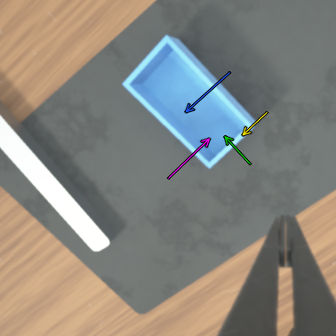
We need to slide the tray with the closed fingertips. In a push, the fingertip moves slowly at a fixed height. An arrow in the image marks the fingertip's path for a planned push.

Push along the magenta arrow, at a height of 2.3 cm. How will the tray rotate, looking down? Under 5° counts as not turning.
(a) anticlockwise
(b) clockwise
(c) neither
a
